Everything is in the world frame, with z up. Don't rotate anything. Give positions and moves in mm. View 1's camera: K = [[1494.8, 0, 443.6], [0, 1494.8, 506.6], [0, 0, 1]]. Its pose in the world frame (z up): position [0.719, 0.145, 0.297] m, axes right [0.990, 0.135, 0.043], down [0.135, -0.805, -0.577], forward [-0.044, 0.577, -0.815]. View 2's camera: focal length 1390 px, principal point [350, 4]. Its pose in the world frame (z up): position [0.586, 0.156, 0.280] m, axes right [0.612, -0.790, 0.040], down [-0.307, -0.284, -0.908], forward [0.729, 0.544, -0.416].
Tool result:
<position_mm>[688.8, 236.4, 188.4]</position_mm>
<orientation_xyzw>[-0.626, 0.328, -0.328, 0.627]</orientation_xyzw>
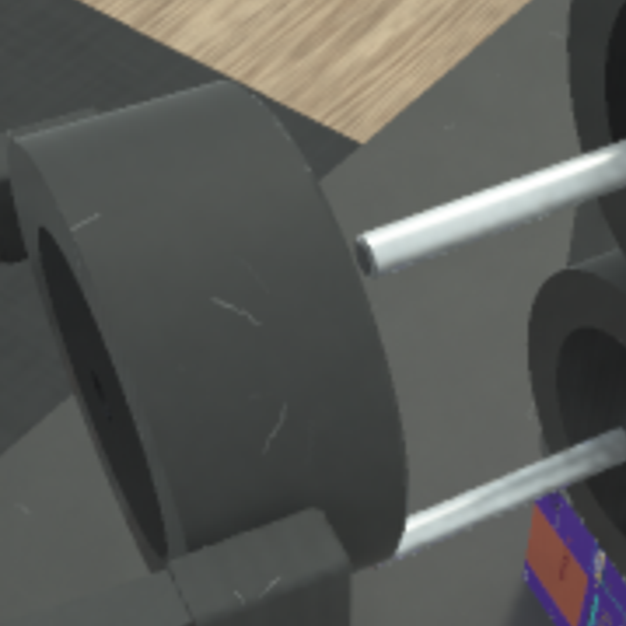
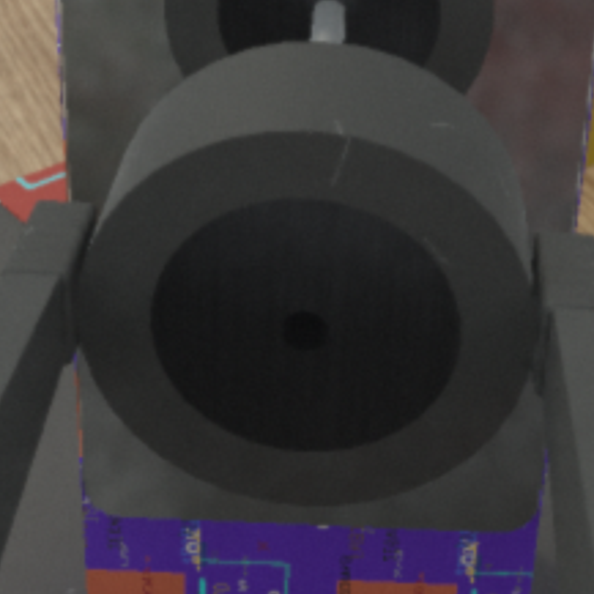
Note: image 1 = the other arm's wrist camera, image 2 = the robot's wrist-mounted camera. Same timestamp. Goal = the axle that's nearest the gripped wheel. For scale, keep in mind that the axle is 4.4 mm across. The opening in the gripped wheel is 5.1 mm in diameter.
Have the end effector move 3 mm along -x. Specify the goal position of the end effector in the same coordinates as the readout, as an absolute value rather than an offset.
[685.8, 236.4, 188.4]
